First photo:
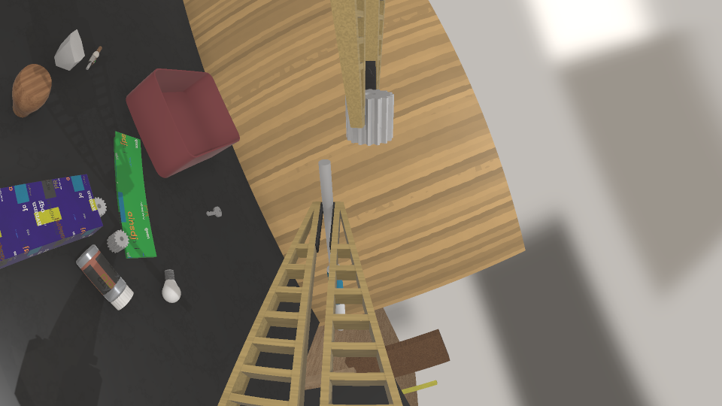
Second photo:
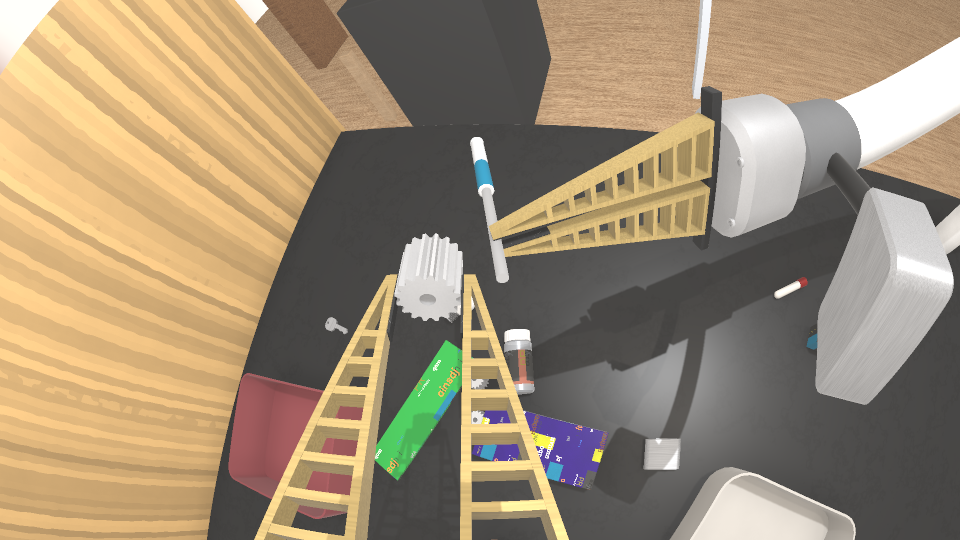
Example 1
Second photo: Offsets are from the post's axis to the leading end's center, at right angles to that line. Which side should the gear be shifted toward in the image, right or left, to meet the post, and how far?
Right, 26 mm
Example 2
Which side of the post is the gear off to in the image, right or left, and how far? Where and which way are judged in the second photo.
Left, 26 mm
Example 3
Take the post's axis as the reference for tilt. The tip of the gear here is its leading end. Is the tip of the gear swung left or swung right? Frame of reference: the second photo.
It's swung right.
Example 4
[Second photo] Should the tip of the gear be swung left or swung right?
It should be swung left.
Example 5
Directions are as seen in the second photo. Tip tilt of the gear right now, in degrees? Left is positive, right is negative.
-4.5°
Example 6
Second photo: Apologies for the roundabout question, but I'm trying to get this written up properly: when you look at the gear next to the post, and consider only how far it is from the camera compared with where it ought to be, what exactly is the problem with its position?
It's too close to the camera
